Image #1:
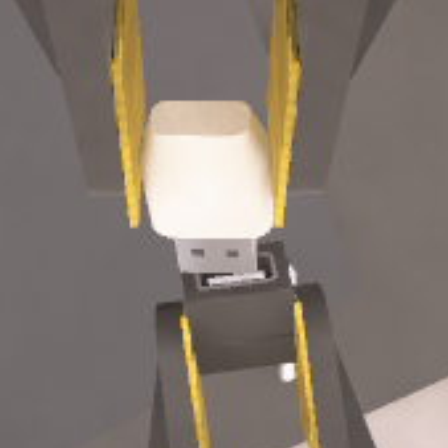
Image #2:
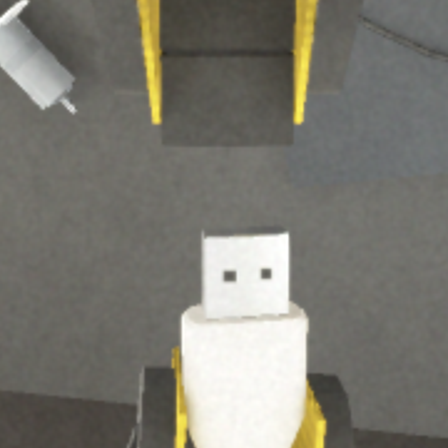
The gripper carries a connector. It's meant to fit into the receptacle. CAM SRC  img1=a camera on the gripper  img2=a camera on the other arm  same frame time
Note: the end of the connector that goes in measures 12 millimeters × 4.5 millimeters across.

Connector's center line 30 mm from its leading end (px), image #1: (202, 134)
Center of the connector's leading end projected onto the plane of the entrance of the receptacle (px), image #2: (245, 149)

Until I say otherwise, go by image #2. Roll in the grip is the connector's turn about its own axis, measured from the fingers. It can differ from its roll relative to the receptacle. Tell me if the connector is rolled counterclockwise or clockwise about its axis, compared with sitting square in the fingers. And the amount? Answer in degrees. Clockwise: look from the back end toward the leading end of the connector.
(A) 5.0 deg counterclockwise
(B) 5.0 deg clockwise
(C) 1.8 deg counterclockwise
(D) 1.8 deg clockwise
B
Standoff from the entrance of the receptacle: 12.0 mm
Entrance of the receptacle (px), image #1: (235, 270)
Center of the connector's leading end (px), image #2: (245, 231)
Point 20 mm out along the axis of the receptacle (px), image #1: (225, 193)

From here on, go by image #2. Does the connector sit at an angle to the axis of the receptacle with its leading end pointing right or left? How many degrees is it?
Right, 0.2 deg

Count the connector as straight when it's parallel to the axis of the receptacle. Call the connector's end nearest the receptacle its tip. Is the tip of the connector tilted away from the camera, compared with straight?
Yes

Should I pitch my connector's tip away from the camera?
No.
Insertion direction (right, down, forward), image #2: [0.00, -0.98, -0.20]

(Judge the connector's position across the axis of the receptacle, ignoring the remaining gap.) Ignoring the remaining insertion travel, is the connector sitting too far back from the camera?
No.

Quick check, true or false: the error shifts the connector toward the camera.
True
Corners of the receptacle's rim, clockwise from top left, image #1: (198, 264), (268, 254), (273, 277), (200, 287)
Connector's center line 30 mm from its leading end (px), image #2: (243, 429)
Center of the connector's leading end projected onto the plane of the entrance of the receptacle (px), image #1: (225, 305)
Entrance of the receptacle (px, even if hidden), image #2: (227, 137)

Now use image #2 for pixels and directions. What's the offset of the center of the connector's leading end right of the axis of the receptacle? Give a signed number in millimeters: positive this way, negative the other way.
2.6

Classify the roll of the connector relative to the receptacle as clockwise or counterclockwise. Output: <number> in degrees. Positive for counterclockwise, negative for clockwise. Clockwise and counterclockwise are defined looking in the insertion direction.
-10.5
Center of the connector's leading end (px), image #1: (219, 261)
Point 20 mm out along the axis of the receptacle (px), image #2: (227, 265)

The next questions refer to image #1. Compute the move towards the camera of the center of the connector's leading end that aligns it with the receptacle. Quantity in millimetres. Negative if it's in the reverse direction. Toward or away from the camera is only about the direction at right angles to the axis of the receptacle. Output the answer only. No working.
-7.0

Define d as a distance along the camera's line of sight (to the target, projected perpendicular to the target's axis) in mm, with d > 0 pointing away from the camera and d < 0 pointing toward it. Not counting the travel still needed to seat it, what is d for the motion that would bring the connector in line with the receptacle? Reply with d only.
7.0
